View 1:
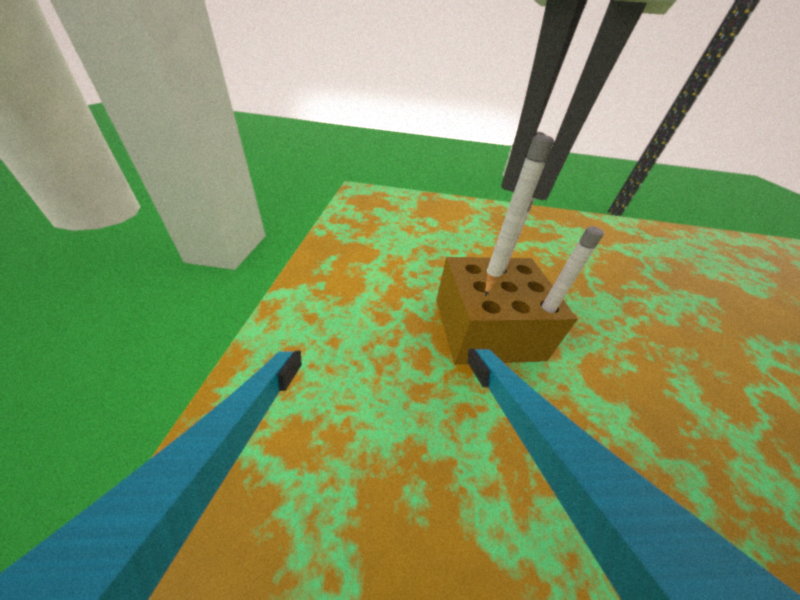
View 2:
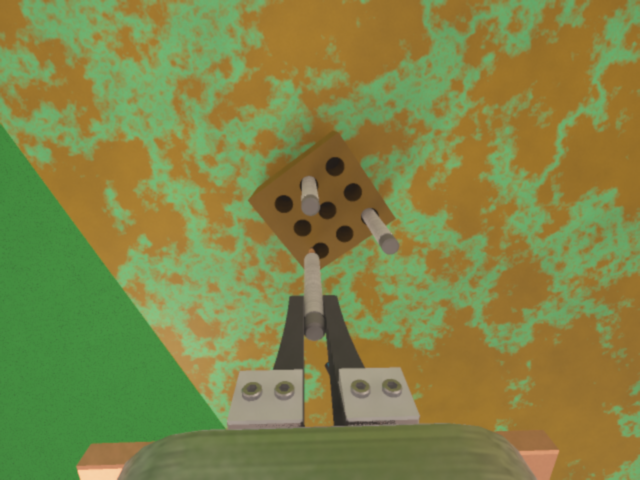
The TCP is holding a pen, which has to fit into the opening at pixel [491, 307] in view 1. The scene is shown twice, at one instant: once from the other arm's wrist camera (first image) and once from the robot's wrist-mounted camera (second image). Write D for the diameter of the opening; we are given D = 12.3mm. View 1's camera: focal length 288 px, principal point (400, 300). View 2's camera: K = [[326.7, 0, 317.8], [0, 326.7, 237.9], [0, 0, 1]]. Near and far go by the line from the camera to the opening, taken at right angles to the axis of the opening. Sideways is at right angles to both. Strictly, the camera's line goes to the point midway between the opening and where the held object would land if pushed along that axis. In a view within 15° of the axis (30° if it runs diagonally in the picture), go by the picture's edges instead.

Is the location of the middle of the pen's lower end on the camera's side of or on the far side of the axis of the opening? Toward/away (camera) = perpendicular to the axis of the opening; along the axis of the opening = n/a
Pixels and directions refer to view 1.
Far side
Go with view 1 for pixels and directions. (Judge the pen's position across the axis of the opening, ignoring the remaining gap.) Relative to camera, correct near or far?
Near
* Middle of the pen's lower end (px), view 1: (485, 296)
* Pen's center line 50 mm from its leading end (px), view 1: (510, 227)
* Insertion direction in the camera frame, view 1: [-0.08, 0.73, 0.67]
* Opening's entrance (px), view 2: (320, 250)
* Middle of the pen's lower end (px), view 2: (311, 247)
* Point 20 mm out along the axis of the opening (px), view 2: (321, 262)
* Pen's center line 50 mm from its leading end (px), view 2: (312, 282)
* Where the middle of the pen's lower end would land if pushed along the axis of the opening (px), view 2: (311, 245)
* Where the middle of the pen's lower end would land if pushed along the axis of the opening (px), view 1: (483, 300)
